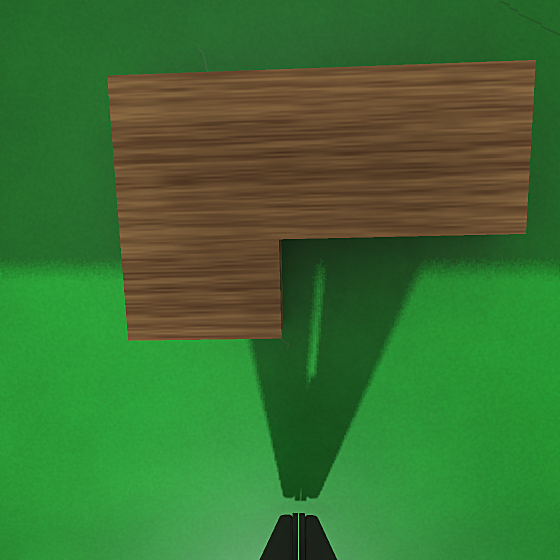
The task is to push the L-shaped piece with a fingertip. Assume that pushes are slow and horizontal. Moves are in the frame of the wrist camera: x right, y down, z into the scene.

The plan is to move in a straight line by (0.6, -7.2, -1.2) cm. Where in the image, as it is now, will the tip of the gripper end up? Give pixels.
(334, 168)

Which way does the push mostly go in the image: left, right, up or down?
up

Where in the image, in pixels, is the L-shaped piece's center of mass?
(294, 184)

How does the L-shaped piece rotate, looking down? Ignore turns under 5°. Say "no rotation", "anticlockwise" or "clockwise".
anticlockwise

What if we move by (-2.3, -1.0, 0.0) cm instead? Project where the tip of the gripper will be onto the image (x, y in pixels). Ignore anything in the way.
(188, 476)
